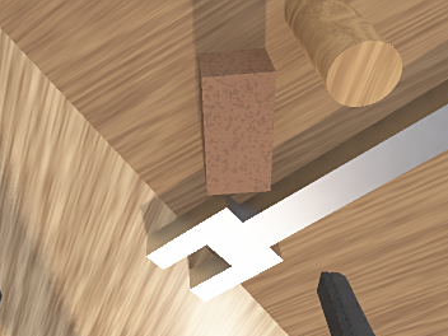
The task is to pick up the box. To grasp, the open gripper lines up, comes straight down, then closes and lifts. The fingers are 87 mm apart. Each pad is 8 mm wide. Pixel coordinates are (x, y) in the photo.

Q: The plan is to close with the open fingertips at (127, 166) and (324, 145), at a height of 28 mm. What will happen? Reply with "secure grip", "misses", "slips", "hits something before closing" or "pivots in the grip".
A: misses
